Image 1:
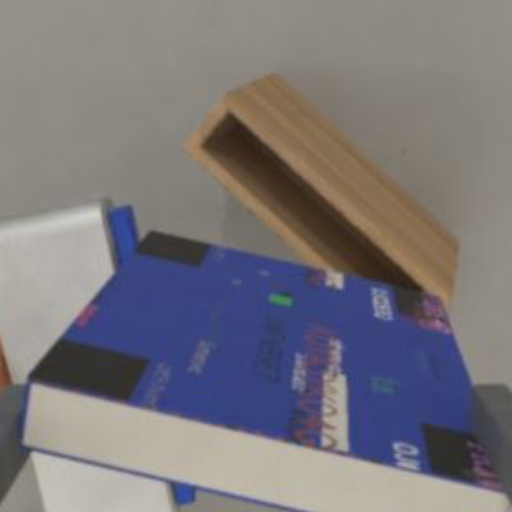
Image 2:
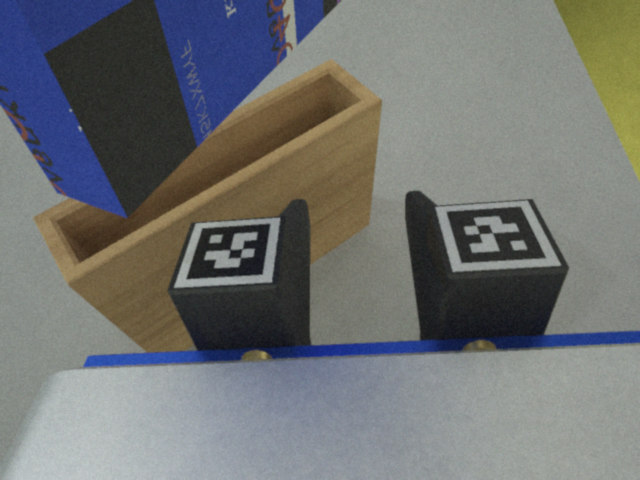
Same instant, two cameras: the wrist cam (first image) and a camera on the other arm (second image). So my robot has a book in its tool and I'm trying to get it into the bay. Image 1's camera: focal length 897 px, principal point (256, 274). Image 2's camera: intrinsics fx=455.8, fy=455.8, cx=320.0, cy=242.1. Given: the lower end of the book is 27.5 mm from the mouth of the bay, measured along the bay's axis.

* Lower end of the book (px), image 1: (289, 285)
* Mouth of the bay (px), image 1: (315, 222)
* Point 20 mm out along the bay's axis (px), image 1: (301, 240)
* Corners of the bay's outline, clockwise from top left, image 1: (228, 111), (433, 298), (399, 330), (199, 147)
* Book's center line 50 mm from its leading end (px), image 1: (278, 351)
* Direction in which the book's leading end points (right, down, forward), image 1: [0.08, -0.28, 0.96]
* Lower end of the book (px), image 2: (236, 72)
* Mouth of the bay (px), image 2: (219, 153)
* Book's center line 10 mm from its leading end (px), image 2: (226, 19)
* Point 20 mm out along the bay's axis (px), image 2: (198, 90)
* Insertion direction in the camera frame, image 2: [0.03, 0.51, 0.86]
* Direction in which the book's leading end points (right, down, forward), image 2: [0.03, 0.65, 0.76]
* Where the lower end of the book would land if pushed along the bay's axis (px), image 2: (257, 165)
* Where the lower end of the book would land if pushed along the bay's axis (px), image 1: (308, 256)
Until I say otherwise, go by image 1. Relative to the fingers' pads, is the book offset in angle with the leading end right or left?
Right
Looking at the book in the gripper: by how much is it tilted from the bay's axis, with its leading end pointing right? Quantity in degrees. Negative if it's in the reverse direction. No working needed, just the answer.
-9
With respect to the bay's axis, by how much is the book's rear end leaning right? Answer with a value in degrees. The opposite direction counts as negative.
+9
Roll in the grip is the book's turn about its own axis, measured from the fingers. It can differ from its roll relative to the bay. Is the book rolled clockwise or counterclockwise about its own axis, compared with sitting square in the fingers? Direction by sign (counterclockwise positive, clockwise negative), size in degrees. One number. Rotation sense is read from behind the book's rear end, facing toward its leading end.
-12
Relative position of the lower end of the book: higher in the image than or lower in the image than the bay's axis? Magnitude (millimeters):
Lower, 11 mm
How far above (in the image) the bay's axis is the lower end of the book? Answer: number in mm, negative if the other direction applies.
-11
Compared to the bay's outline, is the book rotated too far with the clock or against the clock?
against
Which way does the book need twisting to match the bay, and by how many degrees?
Clockwise, 29°
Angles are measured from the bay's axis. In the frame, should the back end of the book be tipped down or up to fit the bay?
down
